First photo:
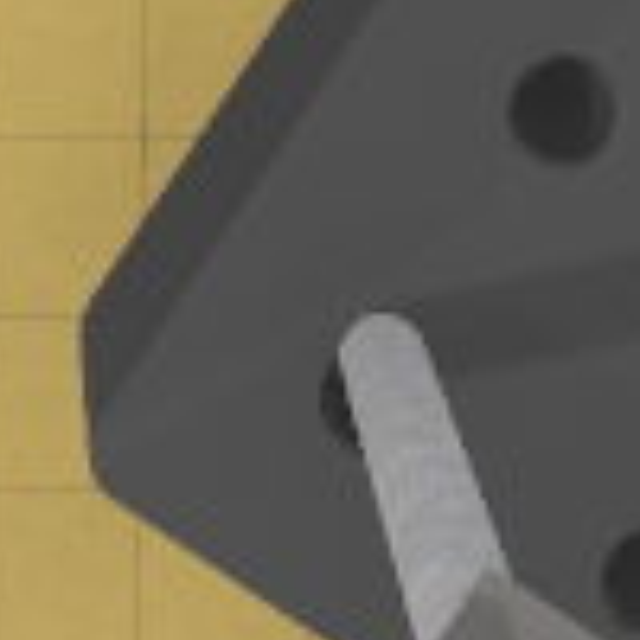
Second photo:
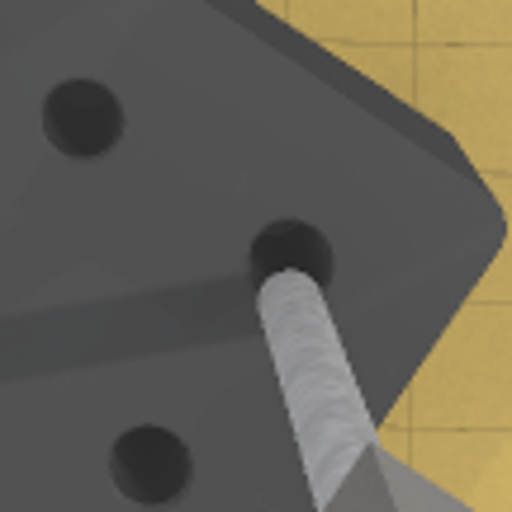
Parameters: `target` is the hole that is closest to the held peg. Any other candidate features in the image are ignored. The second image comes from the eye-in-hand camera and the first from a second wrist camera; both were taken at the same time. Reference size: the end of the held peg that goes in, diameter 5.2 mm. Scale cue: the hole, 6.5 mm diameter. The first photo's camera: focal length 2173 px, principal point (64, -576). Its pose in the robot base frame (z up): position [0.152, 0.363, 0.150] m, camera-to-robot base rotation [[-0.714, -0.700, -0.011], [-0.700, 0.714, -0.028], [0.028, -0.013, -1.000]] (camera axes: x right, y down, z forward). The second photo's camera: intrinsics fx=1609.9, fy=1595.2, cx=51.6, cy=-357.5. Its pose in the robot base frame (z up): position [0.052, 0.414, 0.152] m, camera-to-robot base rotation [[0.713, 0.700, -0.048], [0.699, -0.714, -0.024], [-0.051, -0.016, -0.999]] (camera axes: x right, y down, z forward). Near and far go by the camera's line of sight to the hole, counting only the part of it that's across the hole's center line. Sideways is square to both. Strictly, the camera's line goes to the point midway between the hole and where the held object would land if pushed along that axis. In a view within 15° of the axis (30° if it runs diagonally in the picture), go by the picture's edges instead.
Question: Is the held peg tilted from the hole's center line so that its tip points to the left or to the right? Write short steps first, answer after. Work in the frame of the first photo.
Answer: Tip at (381, 352)
30 mm back along its center line: (467, 617)
If it were straight, that would be at (492, 618)
The difference has a component of 22.9 px to the left
At about 21.45 px/mm, that's 22.9 / 21.45 = 1.1 mm
Its back end leans asin(1.1 / 30) = 2° that way, so its tip points to the right
So: Right
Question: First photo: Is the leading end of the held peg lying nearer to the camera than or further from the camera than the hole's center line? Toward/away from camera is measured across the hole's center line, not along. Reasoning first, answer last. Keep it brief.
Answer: The first photo: tip at (381, 352), hole at (379, 398)
The second photo: tip at (288, 298), hole at (289, 262)
Let g be the gap along the axis, d the offset away from the first photo's camera, and s the offset to the right in the first photo
s ≈ 1.2 mm
In the first photo it looks -2.3 mm out along the axis: 0.42 g + 0.91 d - 0.01 s = -2.3
In the second photo it looks 2.7 mm out along the axis: 0.35 g - 0.93 d + 0.12 s = 2.7
Solving: g = 0.3 mm, d = -2.6 mm
So: Nearer
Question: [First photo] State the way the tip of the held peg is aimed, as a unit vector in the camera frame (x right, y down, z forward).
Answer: [0.01, 0.01, 1.00]
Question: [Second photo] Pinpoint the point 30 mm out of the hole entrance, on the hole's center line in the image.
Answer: (335, 437)
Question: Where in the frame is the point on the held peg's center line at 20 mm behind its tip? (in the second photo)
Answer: (327, 412)
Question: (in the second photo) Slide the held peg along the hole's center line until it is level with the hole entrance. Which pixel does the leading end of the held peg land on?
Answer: (288, 297)
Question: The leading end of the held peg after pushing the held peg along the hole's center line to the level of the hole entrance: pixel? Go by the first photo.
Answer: (380, 350)
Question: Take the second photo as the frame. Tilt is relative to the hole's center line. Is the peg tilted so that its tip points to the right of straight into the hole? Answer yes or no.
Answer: no
